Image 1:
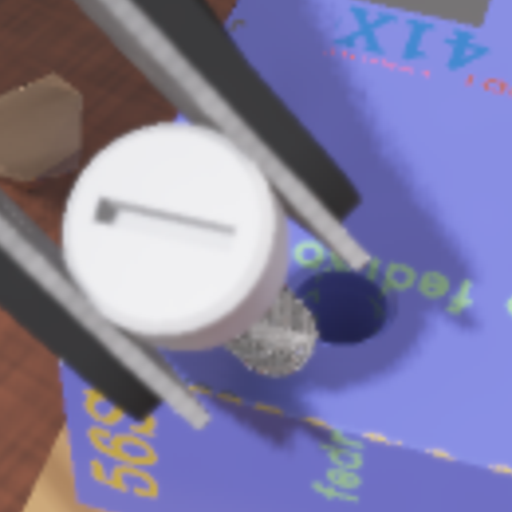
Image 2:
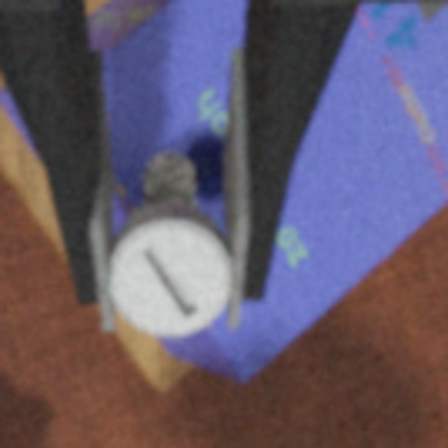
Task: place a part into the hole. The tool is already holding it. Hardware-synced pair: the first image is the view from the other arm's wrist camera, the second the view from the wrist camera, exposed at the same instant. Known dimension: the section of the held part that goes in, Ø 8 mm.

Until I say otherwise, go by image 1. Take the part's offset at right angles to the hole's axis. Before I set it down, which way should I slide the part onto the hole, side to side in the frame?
Right

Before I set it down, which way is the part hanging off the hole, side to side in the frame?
Left

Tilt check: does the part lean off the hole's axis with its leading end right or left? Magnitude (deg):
Right, 10°

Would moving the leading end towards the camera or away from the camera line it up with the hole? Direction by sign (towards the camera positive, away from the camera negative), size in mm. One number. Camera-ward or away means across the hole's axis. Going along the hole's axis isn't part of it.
-6.7

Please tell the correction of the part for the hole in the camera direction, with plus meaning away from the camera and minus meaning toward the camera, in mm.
+6.7 mm

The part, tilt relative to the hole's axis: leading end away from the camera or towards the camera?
Away

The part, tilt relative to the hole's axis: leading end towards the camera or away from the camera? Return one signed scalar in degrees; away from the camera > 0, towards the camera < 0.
28

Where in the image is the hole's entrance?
(340, 300)

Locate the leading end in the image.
(276, 336)

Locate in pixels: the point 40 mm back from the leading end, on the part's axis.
(174, 235)

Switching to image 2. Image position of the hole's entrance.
(213, 167)

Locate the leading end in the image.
(168, 177)

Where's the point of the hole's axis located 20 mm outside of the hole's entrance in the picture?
(281, 175)

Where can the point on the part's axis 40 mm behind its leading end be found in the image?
(170, 272)

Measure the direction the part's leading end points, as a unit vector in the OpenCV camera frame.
[0.01, -0.51, 0.86]

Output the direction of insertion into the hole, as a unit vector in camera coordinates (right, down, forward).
[-0.45, -0.27, 0.85]

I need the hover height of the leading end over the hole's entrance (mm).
2.2 mm

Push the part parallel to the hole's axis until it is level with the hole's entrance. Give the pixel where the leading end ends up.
(162, 176)

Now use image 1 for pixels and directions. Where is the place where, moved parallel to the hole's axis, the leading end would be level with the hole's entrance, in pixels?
(275, 350)

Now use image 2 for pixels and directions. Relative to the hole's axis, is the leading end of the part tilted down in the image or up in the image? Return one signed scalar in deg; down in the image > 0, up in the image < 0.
-16

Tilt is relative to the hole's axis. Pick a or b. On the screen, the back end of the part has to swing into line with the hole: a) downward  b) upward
b
